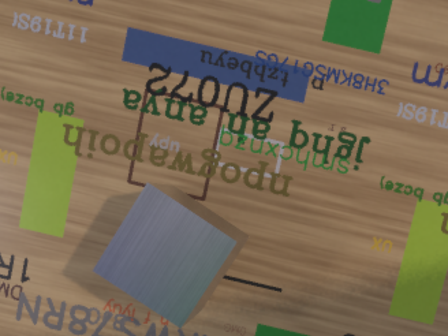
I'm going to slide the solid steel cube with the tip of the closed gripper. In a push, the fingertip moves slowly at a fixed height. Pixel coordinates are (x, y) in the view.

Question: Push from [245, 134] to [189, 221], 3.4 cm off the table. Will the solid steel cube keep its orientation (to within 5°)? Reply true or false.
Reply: true
